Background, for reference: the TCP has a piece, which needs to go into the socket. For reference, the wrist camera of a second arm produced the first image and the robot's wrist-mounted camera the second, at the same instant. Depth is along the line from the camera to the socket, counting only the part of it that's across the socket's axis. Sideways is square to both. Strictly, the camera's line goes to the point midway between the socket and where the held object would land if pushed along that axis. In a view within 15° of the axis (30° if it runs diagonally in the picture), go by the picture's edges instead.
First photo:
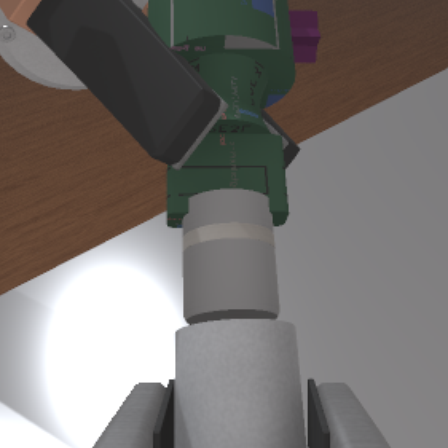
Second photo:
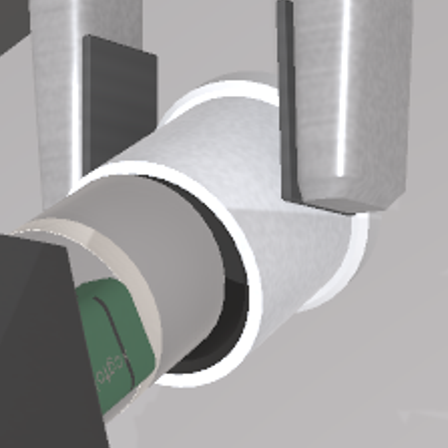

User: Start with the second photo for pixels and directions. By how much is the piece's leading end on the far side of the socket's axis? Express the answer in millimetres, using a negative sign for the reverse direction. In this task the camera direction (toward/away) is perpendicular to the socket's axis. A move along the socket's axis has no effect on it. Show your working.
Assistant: The second photo: leading end at (143, 262), socket at (154, 274)
The first photo: leading end at (231, 319), socket at (235, 331)
Let g be the gap along the axis, d the offset away from the second photo's camera, and s the offset downward in the second photo
s ≈ -1.6 mm
In the second photo it looks 0.1 mm out along the axis: 0.61 g + 0.79 d + 0.01 s = 0.1
In the first photo it looks 2.2 mm out along the axis: 0.98 g - 0.08 d - 0.16 s = 2.2
Solving: g = 1.9 mm, d = -1.3 mm
Answer: -1.3
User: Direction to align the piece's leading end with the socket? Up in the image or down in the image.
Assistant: down
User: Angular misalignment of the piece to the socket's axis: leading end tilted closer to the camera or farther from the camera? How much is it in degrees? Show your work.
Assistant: If it were straight, the piece would be seen about 38° from end-on
It's seen about 38° from end-on
Its tail end leans 38 - 38 = 0°
Answer: 0°
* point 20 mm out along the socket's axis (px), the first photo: (230, 232)
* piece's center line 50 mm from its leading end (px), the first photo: (222, 96)
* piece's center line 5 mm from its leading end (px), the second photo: (117, 281)
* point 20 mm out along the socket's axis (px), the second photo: (45, 358)
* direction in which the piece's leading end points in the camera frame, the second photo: [0.56, -0.21, 0.80]
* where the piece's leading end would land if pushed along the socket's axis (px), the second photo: (152, 254)
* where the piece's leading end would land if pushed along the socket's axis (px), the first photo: (232, 329)
